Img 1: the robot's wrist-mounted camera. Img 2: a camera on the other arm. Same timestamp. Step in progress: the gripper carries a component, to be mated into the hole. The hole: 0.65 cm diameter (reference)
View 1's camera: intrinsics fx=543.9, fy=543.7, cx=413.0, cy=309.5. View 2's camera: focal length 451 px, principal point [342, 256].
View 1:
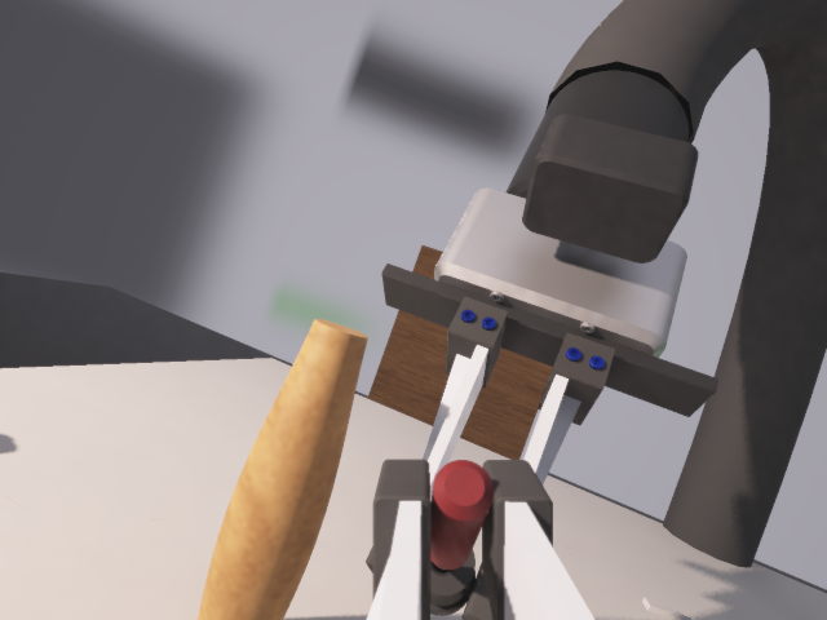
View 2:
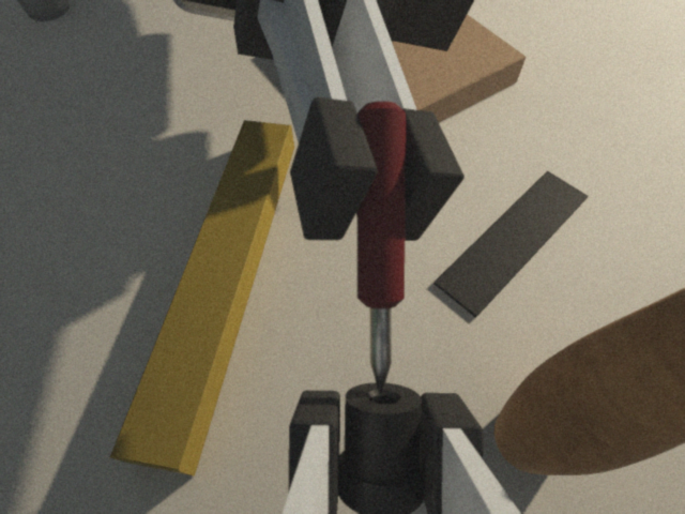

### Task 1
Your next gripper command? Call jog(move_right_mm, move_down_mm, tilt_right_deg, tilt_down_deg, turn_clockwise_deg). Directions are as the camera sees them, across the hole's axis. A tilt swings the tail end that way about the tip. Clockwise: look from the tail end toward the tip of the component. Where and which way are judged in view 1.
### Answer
jog(0.1, -1.4, -1, -1, 0)
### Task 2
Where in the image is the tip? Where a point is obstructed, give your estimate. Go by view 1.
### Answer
[443, 565]
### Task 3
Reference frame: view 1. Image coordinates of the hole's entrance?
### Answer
[443, 560]
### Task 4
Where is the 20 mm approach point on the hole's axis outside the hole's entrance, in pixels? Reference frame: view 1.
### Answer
[446, 541]
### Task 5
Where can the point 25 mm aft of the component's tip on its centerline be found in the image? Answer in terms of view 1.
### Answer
[448, 543]
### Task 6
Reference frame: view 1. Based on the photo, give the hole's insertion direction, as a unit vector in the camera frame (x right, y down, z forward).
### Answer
[0.00, 0.61, 0.79]
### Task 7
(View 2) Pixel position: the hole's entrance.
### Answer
[383, 396]
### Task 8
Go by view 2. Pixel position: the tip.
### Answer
[380, 393]
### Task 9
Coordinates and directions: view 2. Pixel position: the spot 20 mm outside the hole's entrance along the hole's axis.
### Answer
[385, 314]
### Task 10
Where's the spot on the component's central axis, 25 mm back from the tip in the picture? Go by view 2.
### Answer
[380, 291]
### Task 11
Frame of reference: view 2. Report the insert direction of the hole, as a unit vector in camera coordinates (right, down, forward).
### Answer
[-0.02, 0.99, 0.10]
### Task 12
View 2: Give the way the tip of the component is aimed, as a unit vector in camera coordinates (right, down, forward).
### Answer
[0.01, 1.00, 0.09]
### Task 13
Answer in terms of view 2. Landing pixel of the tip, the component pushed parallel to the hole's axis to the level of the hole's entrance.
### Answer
[380, 394]
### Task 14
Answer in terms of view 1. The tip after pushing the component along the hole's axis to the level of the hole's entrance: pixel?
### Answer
[443, 565]
